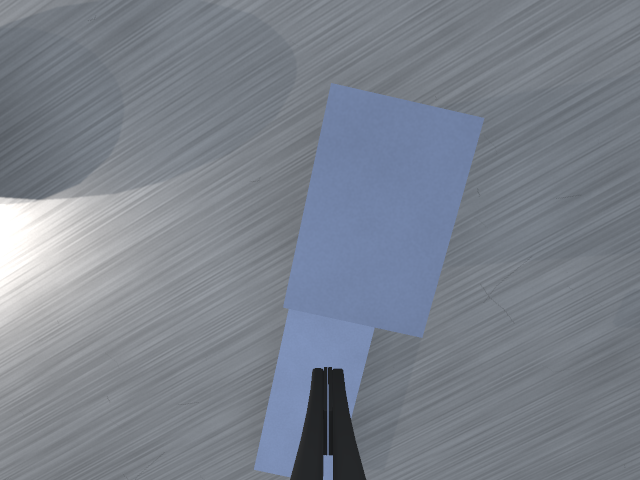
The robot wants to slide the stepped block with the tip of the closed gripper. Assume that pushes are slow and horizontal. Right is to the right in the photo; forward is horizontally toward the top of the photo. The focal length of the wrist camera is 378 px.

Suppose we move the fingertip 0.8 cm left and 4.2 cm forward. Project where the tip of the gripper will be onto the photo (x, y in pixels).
[300, 252]

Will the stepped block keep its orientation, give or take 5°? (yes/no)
no
